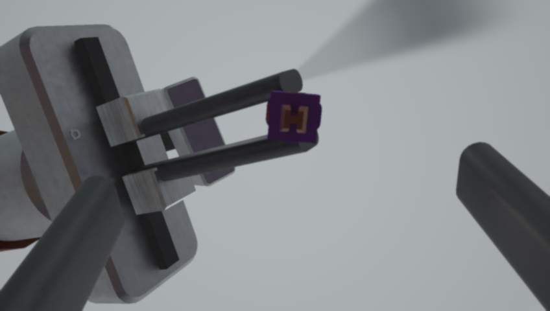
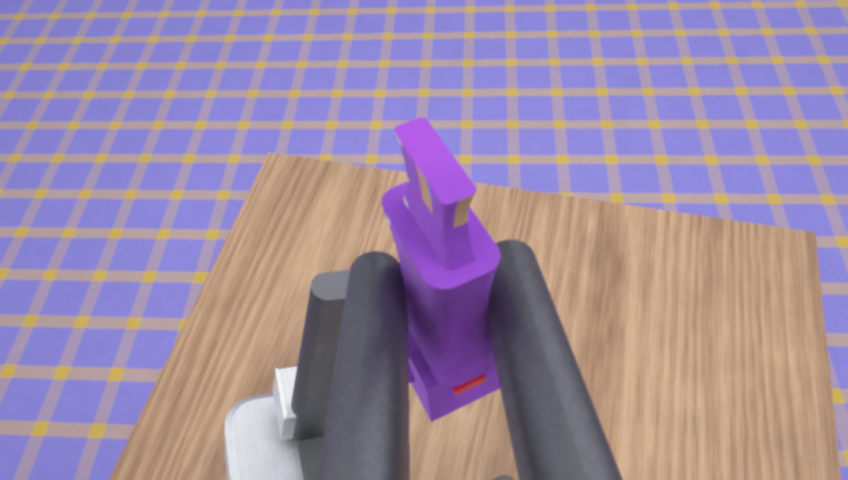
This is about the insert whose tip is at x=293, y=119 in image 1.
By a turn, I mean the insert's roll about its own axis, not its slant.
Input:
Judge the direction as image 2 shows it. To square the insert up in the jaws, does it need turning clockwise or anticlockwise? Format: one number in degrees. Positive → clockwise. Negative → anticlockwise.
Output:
+22
